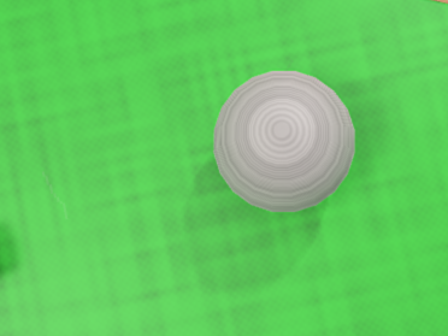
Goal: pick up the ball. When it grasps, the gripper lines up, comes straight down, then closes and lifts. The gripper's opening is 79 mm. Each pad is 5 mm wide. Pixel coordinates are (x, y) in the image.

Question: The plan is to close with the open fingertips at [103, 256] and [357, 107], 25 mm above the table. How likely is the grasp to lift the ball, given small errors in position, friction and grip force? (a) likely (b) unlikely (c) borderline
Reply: c
